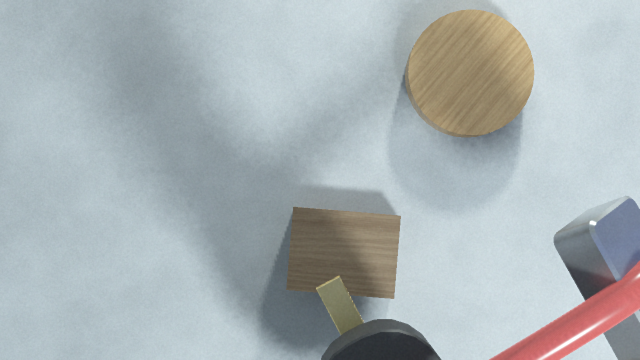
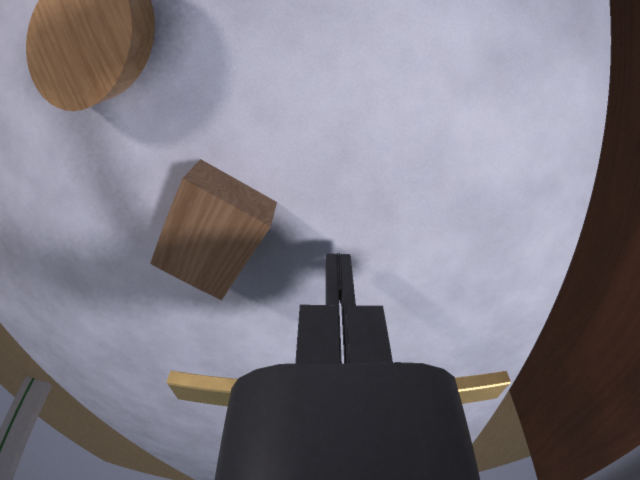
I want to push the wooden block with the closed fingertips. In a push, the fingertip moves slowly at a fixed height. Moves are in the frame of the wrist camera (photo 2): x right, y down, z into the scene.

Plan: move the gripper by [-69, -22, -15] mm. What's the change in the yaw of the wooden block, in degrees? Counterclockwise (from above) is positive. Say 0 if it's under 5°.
42

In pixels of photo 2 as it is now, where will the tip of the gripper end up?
[199, 216]

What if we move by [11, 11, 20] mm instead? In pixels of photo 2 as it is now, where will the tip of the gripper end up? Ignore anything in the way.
[355, 275]
